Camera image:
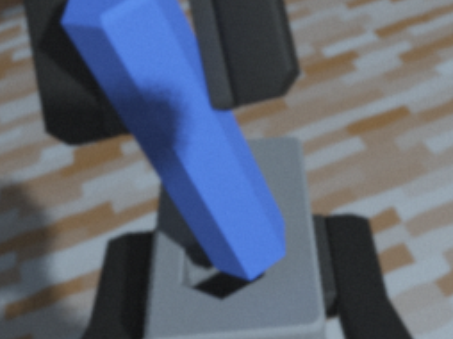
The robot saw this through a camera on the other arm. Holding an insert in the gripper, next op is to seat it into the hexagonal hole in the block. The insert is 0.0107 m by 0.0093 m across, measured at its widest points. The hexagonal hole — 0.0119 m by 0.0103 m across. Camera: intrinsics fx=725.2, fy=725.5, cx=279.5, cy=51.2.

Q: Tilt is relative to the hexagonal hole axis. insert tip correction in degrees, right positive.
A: -14

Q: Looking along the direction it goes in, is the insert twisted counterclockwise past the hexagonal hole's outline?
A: No.

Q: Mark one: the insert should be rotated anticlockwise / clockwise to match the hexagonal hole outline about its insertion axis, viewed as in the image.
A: anticlockwise

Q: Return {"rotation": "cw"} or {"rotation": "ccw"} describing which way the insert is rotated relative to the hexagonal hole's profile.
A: {"rotation": "cw"}

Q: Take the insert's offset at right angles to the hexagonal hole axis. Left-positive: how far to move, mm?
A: 4 mm

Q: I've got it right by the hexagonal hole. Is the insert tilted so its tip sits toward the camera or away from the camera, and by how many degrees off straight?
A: Tip away from the camera, 4°

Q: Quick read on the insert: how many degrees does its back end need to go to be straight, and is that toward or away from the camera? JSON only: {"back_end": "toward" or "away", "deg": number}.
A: {"back_end": "away", "deg": 4}
